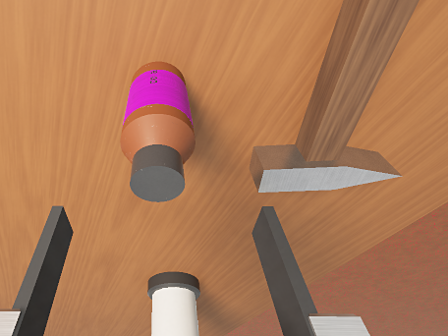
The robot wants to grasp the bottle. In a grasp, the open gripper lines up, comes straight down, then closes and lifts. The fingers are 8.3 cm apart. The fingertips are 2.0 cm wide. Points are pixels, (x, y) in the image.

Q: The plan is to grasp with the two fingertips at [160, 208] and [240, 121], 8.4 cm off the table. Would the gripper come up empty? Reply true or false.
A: true
